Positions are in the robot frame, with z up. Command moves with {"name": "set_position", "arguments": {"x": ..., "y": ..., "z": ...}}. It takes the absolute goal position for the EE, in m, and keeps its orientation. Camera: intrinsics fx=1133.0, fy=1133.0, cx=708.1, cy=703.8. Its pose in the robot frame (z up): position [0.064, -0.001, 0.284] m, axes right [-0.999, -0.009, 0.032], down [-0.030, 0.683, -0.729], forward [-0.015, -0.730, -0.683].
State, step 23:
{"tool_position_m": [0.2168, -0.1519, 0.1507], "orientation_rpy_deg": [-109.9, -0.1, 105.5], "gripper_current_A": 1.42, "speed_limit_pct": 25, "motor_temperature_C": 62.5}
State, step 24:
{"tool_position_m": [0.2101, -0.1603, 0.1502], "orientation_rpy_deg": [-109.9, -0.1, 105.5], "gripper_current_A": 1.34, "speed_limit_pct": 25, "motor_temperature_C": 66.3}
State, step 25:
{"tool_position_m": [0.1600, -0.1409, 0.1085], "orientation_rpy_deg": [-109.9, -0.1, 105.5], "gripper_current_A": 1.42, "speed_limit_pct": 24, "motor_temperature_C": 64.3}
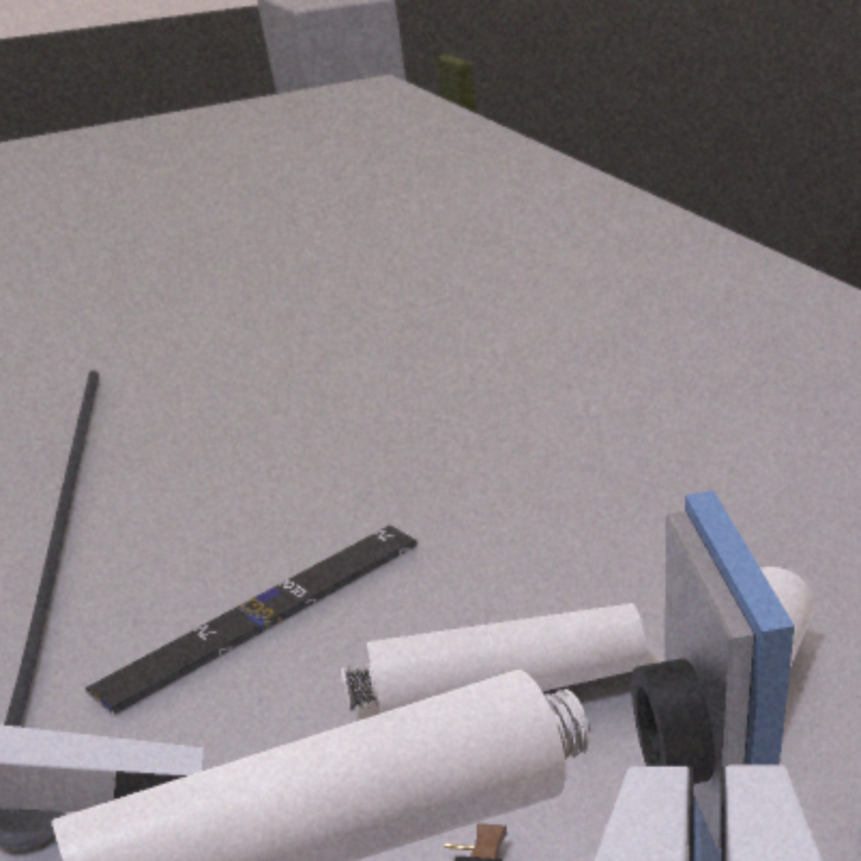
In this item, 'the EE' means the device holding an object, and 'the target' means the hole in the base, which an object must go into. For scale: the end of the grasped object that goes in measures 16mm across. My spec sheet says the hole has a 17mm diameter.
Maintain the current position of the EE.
{"name": "set_position", "arguments": {"x": 0.1600, "y": -0.1409, "z": 0.1085}}

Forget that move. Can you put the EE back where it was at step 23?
{"name": "set_position", "arguments": {"x": 0.2168, "y": -0.1519, "z": 0.1507}}
